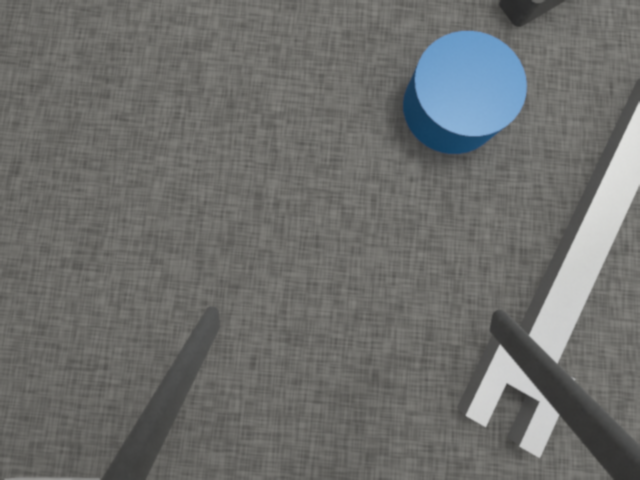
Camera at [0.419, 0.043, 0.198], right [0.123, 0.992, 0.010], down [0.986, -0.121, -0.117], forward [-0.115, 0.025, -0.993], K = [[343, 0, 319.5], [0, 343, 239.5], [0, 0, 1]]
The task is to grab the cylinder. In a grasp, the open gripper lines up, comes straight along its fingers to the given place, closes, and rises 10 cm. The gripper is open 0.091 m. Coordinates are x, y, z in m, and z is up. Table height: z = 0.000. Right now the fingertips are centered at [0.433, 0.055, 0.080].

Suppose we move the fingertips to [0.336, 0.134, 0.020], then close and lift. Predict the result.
It's held firmly, and lifts cleanly.

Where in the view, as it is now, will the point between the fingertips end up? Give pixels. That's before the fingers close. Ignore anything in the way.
[461, 109]

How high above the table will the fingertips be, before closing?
0.020 m
